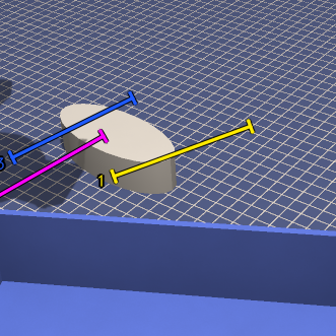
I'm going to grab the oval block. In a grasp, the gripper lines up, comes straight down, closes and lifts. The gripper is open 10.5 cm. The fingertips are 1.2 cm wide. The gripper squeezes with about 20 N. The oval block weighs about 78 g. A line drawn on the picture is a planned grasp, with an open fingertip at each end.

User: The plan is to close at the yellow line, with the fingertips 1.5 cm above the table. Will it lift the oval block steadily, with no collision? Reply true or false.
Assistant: false
